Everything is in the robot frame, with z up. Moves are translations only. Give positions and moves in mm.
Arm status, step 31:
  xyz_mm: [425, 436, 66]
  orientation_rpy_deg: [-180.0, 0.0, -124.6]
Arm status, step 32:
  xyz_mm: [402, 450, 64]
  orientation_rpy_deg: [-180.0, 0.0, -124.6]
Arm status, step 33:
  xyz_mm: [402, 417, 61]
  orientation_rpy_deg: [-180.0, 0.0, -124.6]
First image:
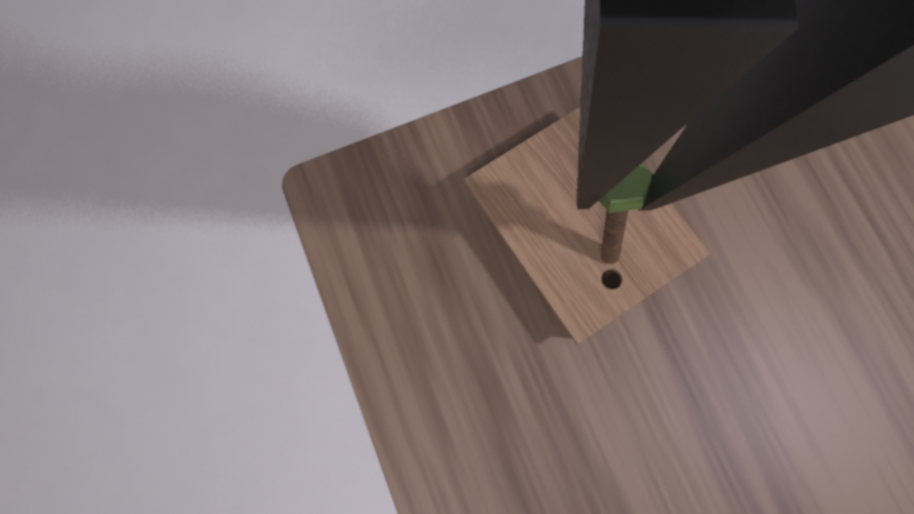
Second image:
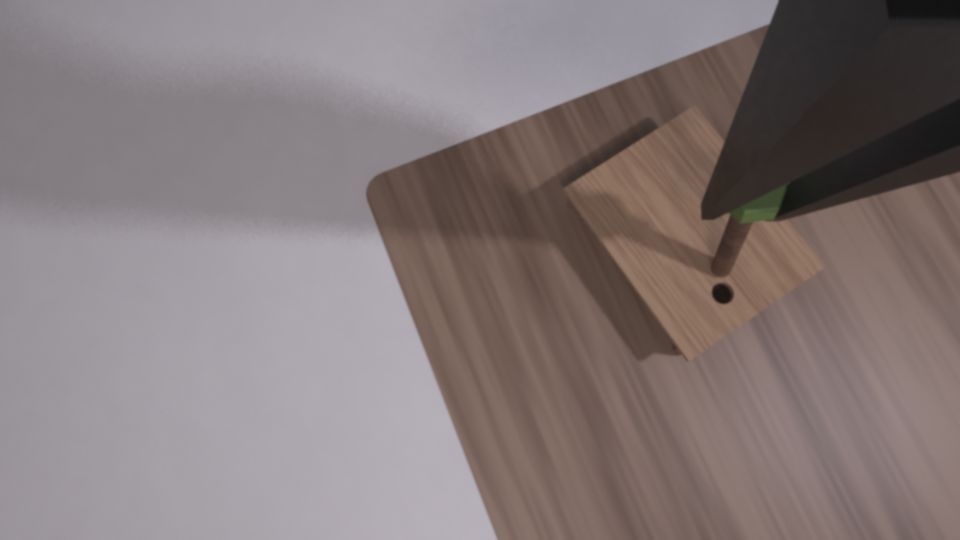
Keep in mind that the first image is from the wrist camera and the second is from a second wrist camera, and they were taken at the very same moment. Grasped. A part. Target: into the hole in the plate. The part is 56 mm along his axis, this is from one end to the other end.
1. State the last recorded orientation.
[-180.0, 0.0, -124.6]
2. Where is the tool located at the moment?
[402, 417, 61]
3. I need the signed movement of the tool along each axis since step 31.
[-23, -19, -5]
